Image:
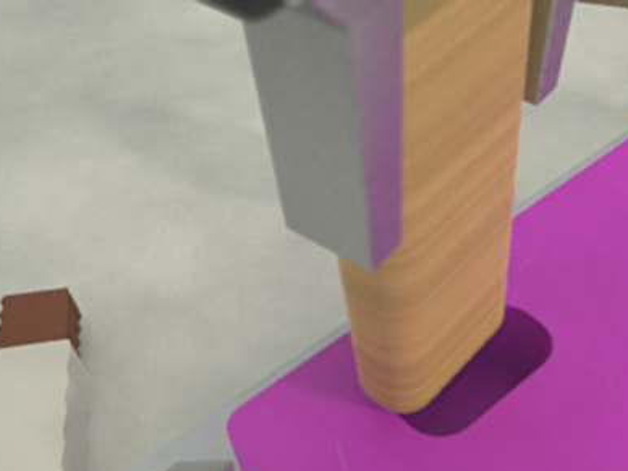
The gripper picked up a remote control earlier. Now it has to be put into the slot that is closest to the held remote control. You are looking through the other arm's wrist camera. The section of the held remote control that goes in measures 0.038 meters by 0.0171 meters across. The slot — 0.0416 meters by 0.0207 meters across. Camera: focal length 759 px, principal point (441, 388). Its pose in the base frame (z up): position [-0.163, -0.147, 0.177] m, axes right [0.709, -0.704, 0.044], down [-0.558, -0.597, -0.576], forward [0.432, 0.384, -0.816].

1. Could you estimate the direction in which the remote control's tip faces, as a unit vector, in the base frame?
[0.08, 0.00, -1.00]

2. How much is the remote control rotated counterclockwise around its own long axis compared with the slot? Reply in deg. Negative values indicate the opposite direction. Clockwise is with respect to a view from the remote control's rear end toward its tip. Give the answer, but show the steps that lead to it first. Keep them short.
Across its tip, its midline runs from (403, 326) to (464, 365)
Matched to the slot, that would run from (406, 323) to (461, 367)
So it's rolled about 7° counterclockwise
Answer: +7

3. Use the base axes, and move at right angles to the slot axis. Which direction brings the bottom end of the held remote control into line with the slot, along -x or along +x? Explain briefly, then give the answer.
Move right ≈ 9.1 mm, along [0.65, -0.76, 0.00]
Move farther from the camera ≈ -3.0 mm, along [0.76, 0.65, 0.00]
x: 9.1 × 0.65 + -3.0 × 0.76 = 3.6 mm
Answer: +x

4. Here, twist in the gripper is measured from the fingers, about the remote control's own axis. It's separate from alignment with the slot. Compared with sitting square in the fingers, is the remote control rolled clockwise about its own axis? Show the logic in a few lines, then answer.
Across its tip, its midline runs from (403, 326) to (464, 365)
Square in the fingers, that would run from (401, 328) to (466, 362)
So it's rolled about 5° clockwise
Answer: Yes

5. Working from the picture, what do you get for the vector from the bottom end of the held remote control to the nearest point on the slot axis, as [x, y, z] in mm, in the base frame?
[3.6, -8.8, 0.0]

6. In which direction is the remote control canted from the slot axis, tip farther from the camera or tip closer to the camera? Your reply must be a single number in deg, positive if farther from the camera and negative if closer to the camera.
+3

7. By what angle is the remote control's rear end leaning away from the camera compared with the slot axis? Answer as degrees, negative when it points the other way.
-3

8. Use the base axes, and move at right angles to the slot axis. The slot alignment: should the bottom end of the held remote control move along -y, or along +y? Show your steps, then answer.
Move right ≈ 9.1 mm, along [0.65, -0.76, 0.00]
Move farther from the camera ≈ -3.0 mm, along [0.76, 0.65, 0.00]
y: 9.1 × -0.76 + -3.0 × 0.65 = -8.9 mm
Answer: -y

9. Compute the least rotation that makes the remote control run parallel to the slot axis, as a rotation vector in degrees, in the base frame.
[0, 4, 0]

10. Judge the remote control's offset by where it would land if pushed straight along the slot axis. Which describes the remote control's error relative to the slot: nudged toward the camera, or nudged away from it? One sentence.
It's nudged away from the camera.

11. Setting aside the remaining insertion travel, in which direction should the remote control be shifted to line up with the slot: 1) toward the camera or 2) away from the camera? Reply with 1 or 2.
1

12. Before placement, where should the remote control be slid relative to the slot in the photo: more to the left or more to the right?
It should be slid more to the right.

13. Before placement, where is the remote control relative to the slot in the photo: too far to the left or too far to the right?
It's too far to the left.

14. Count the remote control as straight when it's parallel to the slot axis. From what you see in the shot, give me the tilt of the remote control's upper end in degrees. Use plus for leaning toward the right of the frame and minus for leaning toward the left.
-3°

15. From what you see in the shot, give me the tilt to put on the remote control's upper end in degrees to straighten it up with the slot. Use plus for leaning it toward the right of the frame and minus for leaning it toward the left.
3°

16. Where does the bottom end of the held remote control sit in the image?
(433, 345)

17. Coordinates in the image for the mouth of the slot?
(472, 366)

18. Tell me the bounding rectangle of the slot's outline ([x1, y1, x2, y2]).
[388, 304, 553, 436]

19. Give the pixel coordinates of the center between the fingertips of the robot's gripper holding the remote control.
(434, 149)

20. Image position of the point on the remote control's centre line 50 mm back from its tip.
(426, 168)

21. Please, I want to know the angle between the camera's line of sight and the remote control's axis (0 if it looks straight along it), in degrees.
35°

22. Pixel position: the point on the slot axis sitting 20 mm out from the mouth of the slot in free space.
(480, 306)

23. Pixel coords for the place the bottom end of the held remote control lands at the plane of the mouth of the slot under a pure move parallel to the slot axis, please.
(433, 352)
